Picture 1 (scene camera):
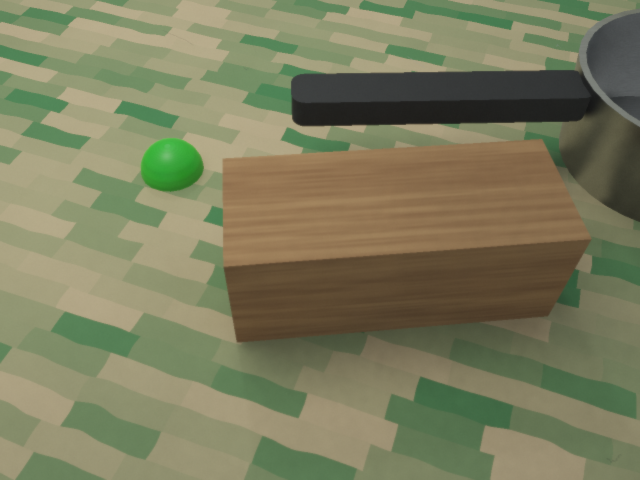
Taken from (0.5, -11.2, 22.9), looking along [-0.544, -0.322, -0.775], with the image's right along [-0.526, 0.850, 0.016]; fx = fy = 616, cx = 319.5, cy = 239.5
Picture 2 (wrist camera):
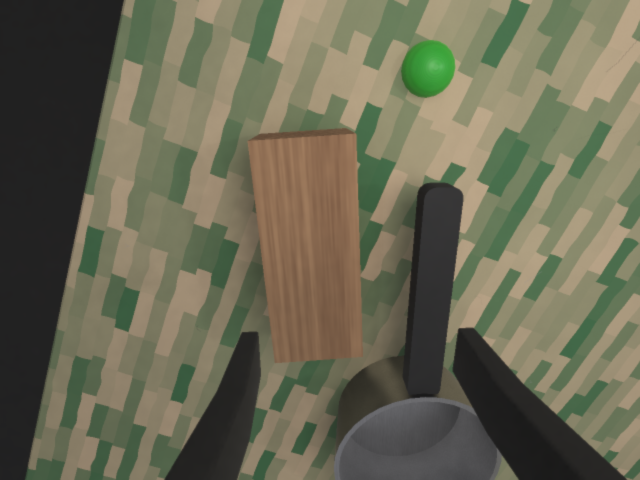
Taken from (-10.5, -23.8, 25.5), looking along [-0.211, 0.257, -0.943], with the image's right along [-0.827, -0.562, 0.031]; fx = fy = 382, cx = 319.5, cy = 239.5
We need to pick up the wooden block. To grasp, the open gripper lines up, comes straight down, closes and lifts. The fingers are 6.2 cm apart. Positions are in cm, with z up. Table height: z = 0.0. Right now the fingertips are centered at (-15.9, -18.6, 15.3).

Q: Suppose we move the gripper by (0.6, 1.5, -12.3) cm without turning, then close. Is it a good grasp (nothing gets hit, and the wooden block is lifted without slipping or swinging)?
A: Yes.
